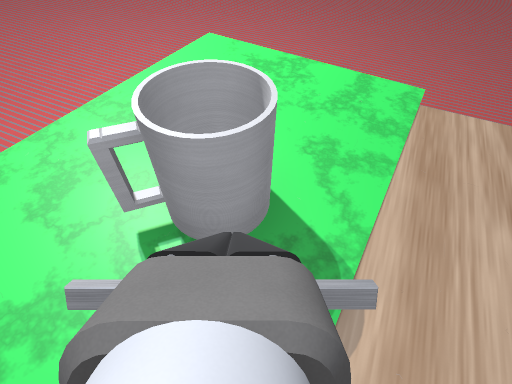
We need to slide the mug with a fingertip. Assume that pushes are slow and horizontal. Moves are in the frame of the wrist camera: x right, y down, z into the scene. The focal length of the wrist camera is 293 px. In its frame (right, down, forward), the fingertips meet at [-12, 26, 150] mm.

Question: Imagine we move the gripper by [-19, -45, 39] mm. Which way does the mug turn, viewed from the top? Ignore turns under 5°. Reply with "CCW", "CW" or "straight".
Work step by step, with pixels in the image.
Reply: The push goes from [232, 242] to [208, 161].
In the image, it goes mostly up.
The center of mass is at [206, 164]. Projected to the push's height, it's at [204, 150].
The push's line passes through the center of mass.
Pushing up, through the center of mass, slides it with almost no turn.
Answer: straight
